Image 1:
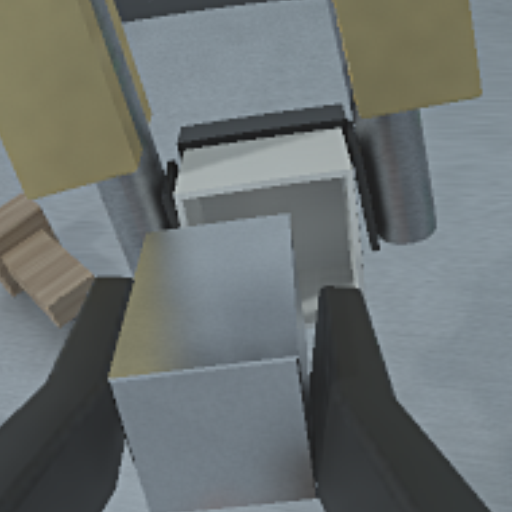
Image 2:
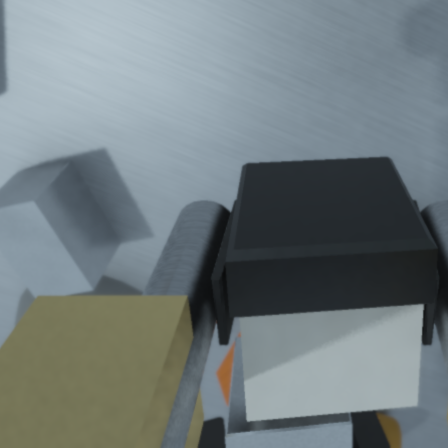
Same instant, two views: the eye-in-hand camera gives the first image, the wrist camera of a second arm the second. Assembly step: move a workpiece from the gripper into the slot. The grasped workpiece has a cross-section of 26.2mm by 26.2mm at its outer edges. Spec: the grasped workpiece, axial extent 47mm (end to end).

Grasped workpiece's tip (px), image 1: (228, 284)
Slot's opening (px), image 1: (275, 259)
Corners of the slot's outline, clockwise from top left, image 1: (182, 199), (345, 176), (361, 316), (212, 335)
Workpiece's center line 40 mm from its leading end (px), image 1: (220, 415)
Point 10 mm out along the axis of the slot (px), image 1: (276, 284)
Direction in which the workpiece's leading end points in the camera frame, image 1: [0.00, -0.60, 0.80]
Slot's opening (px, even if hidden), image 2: (325, 345)
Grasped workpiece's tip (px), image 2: (287, 374)
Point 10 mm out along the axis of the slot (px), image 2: (326, 379)
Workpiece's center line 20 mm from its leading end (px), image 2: (290, 439)
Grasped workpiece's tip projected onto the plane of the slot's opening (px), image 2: (286, 348)
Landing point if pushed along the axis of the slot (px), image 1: (230, 265)
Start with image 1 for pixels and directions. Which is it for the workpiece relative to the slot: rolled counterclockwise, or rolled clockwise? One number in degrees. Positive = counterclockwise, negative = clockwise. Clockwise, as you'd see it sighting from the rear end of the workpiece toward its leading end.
-1
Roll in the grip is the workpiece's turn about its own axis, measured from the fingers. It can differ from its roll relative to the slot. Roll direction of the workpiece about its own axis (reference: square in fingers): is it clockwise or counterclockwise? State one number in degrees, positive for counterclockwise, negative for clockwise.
+11
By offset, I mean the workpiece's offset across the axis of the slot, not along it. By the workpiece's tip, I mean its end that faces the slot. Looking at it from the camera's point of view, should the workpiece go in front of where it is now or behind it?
front
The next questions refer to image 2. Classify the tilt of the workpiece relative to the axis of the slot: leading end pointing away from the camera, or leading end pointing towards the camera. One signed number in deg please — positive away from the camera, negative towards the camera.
0
